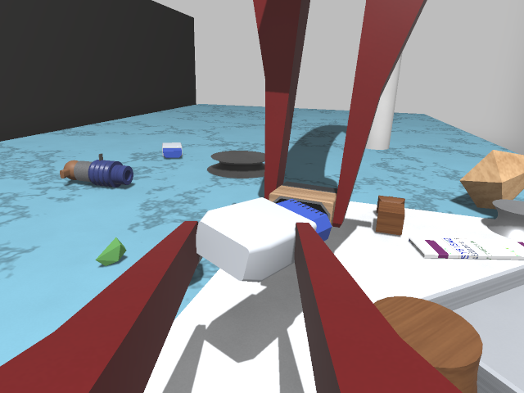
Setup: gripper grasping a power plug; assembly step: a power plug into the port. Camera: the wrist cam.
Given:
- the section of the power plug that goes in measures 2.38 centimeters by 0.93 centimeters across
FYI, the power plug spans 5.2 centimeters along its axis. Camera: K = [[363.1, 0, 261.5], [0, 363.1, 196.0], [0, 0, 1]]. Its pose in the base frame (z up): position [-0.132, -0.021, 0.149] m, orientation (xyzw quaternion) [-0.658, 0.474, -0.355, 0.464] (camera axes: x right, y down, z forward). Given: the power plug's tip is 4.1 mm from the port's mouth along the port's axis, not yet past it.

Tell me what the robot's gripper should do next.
Tilt the power plug's back end 18.9° right, pivoting on its tip. Twist it 9.7° counterclockwise, as seen from its back end. Move the power plug 3.9 mm left. Then push it straight in.
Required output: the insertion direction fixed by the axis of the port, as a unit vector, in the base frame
[1.00, 0.00, -0.09]
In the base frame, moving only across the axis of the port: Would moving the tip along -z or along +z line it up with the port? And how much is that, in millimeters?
0.0 mm
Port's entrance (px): (298,212)
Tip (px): (306,216)
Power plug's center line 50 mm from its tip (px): (225,248)
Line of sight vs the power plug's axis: 31.6°
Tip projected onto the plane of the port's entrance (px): (308,214)
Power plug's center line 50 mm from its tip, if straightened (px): (274,262)
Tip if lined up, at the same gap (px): (296,215)
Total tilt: 19.0°
